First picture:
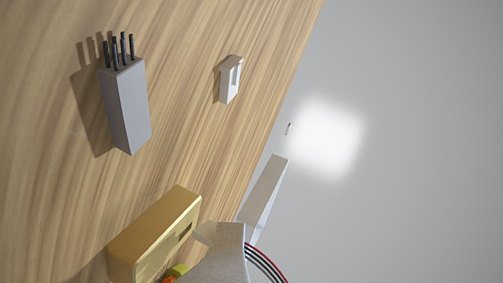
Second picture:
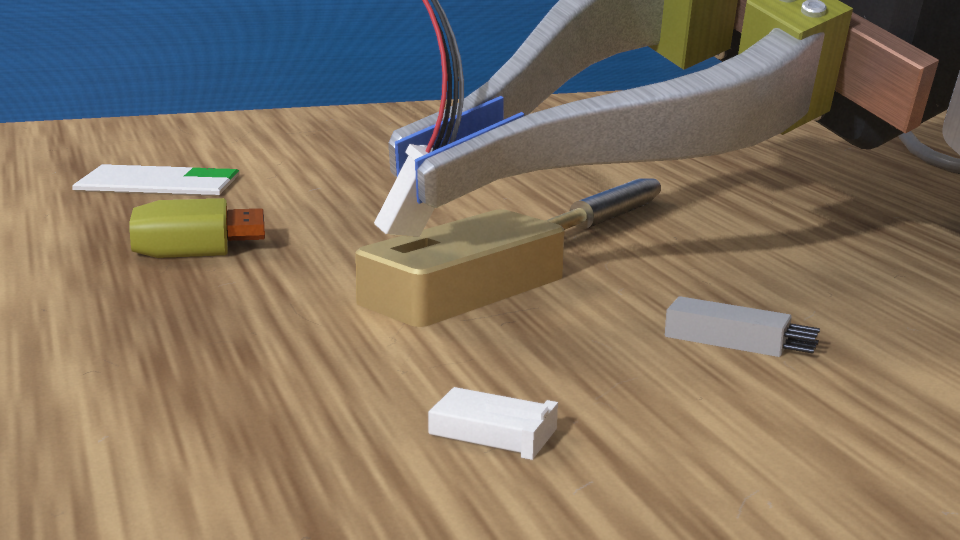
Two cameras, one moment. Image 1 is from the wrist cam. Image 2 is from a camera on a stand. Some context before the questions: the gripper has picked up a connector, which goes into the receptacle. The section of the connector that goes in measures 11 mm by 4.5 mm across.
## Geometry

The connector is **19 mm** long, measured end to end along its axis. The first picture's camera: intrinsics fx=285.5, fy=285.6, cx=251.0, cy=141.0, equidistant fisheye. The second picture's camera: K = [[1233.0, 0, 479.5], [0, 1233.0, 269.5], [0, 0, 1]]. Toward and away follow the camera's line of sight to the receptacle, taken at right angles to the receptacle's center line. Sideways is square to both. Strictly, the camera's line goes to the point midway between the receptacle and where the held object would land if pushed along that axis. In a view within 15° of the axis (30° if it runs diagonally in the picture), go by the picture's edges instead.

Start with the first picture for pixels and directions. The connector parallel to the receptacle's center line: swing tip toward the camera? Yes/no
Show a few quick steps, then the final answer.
If it were straight, the connector would be seen about 77° from end-on
It's seen about 51° from end-on
Its tail end leans 77 - 51 = 26° toward the camera, so its tip points away from the camera
Final answer: yes
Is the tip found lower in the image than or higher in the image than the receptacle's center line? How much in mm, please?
higher, 4.3 mm
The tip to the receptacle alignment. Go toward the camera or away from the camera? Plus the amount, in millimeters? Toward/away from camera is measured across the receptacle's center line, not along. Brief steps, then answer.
The first picture: tip at (201, 228), receptacle at (185, 231)
The second picture: tip at (396, 230), receptacle at (415, 245)
Let g be the gap along the axis, d the offset away from the first picture's camera, and s the offset downward in the first picture
s ≈ -4.3 mm
In the first picture it looks 5.3 mm out along the axis: 0.96 g + 0.26 d = 5.3
In the second picture it looks -4.1 mm across the axis (right is positive): -1.0 d + 0.07 s = -4.1
Solving: g = 4.5 mm, d = 3.8 mm
Final answer: toward, 3.8 mm
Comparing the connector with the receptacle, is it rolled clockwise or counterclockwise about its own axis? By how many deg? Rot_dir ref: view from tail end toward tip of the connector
counterclockwise, 1 degree
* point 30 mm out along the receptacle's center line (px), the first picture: (250, 263)
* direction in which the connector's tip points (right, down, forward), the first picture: [-0.81, -0.15, 0.57]
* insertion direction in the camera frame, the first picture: [-0.90, -0.38, 0.19]
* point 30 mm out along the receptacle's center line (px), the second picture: (416, 109)
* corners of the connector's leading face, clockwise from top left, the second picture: (372, 223), (407, 226), (419, 238), (385, 235)
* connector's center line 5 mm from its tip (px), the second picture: (406, 211)
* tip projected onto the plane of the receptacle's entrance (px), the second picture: (396, 251)
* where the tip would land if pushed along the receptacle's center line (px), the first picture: (192, 224)
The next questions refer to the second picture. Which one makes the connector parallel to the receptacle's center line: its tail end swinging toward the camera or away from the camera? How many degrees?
away, 3 degrees
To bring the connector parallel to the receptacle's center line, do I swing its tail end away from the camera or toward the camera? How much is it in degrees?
away, 3 degrees
